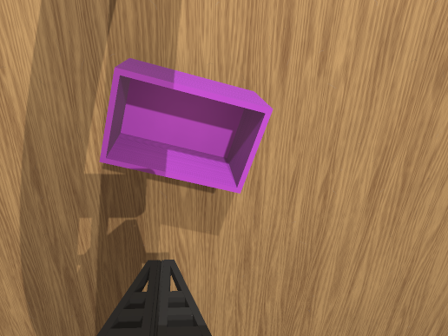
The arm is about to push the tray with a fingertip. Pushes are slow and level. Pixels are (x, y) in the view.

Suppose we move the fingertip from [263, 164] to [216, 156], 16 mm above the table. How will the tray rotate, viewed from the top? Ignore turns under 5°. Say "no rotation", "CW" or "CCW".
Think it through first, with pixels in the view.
In the view, it goes mostly left.
The center of mass is at [183, 121].
The push's line passes below the center of mass.
Pushing left, below the center of mass, turns it clockwise.
Answer: CW
